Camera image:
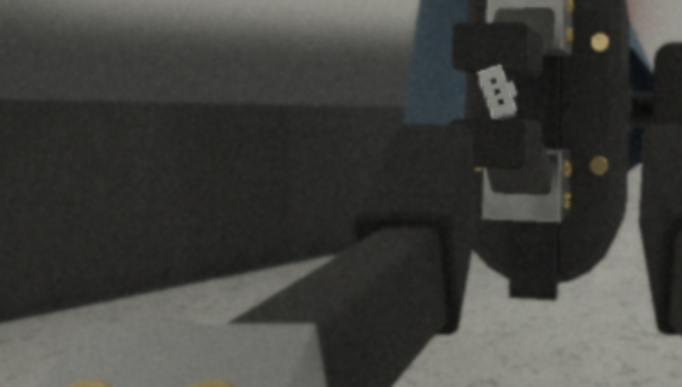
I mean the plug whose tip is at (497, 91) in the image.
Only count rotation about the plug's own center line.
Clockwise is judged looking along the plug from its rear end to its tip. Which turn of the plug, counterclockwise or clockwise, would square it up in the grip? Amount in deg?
counterclockwise, 20.8°
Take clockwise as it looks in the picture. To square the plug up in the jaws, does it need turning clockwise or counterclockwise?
clockwise
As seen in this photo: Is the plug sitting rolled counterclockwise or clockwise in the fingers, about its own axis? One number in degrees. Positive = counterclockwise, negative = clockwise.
20.8
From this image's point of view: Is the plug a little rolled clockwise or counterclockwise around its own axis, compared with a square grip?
counterclockwise
